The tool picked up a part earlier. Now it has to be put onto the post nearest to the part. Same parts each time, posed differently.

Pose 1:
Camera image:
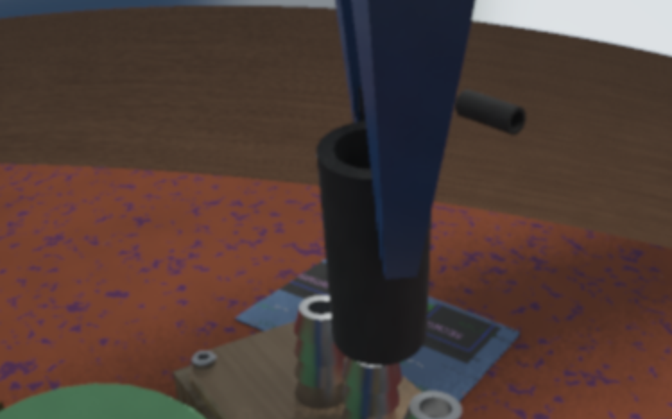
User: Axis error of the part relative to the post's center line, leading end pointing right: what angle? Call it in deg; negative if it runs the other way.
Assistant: +3
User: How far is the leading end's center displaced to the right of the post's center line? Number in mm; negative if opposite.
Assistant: +0.9
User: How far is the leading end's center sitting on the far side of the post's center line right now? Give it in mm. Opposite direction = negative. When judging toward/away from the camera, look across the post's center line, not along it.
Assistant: -4.5
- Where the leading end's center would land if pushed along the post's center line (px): (377, 365)

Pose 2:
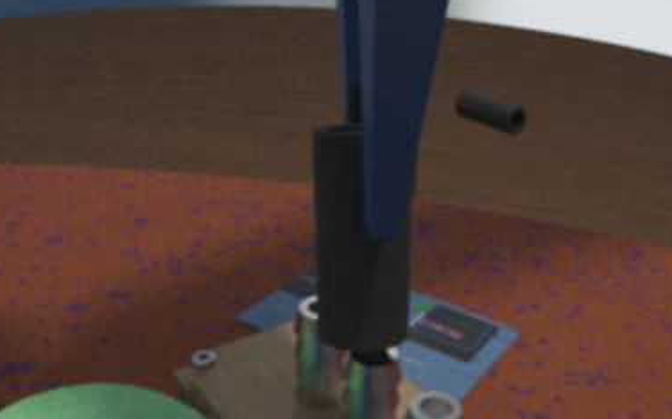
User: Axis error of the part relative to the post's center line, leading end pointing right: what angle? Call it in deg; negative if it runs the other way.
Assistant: +2
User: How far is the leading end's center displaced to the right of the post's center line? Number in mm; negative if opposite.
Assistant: -2.5
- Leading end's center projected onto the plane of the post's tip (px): (361, 352)

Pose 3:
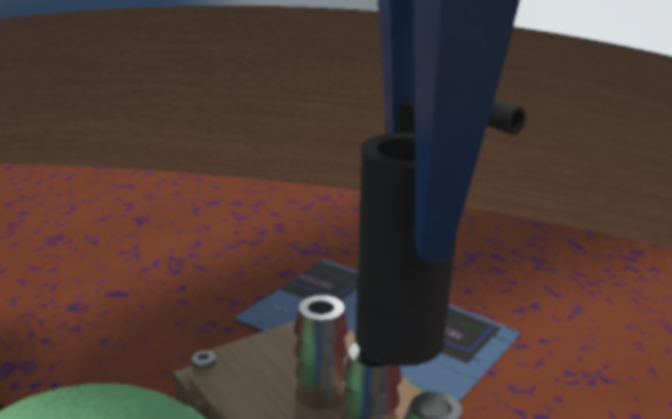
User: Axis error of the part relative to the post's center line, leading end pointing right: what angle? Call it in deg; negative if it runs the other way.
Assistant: 0
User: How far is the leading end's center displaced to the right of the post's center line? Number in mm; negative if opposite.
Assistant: +5.3
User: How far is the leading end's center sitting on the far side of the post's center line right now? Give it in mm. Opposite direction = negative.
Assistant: +1.6
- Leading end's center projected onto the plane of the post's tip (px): (398, 350)

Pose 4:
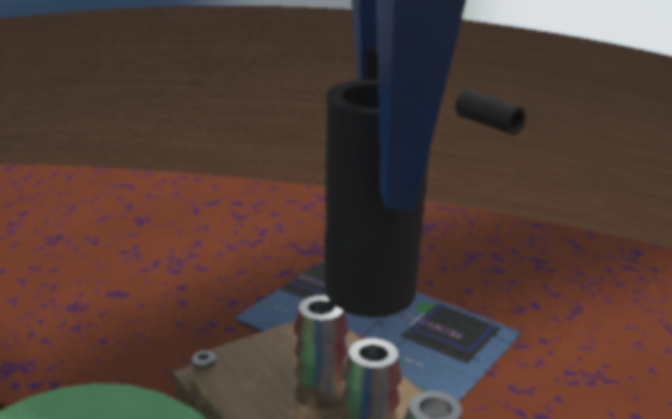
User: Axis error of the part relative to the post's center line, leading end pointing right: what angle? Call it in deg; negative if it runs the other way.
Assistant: -1
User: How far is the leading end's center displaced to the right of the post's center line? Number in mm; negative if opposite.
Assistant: -1.4
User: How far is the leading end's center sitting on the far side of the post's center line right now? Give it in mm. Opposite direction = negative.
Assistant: +4.3
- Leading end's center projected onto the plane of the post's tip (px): (367, 340)

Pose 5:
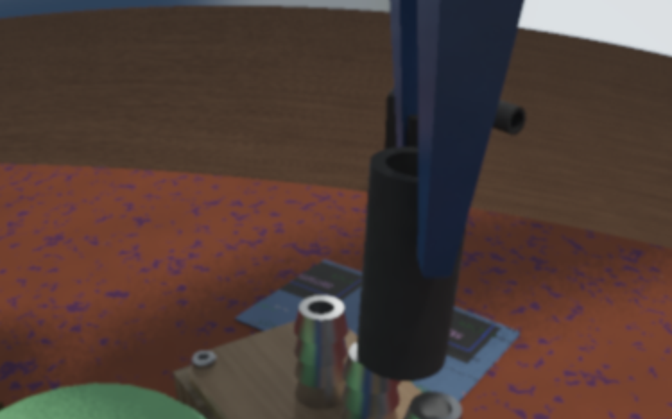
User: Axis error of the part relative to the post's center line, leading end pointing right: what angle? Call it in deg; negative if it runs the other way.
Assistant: -2
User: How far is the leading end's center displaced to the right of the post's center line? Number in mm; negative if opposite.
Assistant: +5.8
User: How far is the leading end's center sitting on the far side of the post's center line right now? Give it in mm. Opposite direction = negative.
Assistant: -0.7
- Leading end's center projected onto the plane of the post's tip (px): (400, 356)

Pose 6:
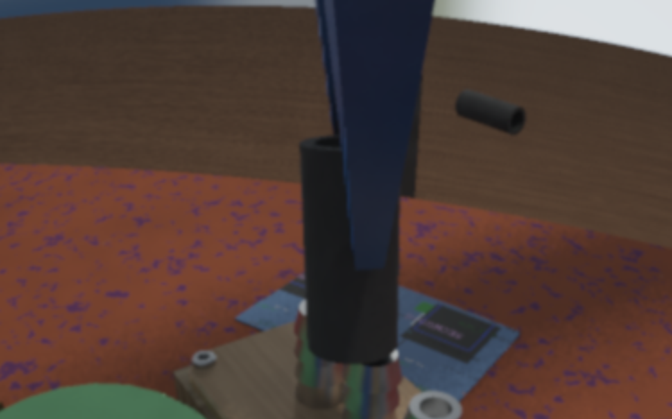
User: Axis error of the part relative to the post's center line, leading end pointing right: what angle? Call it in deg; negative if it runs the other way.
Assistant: +2
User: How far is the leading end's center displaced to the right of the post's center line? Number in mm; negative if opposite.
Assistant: -4.6
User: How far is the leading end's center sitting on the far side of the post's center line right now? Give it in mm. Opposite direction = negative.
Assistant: -0.7
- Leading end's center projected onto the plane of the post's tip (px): (352, 353)
